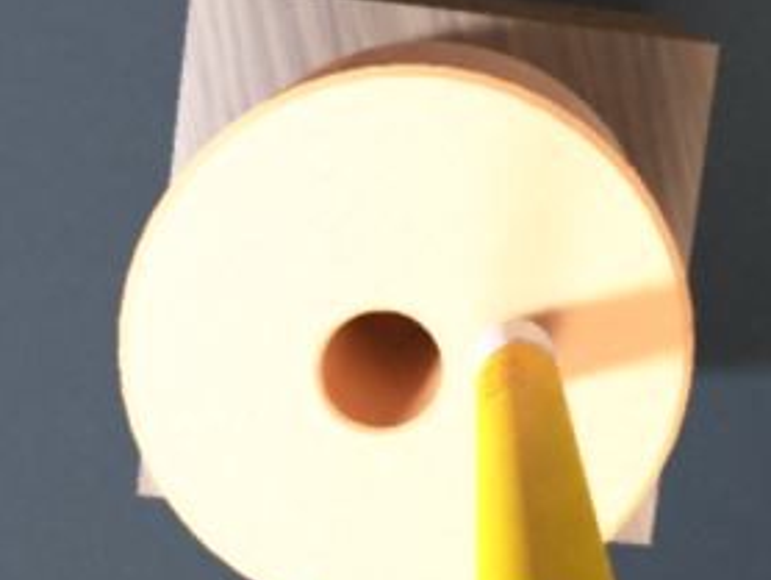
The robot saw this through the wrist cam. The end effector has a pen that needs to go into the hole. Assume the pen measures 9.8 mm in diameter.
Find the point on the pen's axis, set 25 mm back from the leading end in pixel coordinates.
x=522, y=412
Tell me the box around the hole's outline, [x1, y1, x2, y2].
[319, 310, 443, 430]
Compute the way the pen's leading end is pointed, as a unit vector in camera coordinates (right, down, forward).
[-0.08, -0.02, 1.00]
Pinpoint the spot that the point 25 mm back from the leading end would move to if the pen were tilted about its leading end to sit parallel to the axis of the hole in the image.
x=517, y=429
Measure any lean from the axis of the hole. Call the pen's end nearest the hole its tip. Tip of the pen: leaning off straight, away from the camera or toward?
Away
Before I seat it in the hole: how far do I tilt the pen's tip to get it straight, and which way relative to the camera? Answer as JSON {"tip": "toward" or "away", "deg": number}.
{"tip": "toward", "deg": 4}
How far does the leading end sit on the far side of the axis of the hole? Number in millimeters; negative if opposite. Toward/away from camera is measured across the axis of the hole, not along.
-4
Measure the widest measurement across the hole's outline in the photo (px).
124
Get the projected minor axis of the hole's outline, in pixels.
119
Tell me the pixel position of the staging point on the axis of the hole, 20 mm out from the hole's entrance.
x=365, y=429
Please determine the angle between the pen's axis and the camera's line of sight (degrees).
14
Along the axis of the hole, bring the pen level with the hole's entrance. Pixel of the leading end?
x=515, y=355
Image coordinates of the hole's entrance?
x=381, y=370
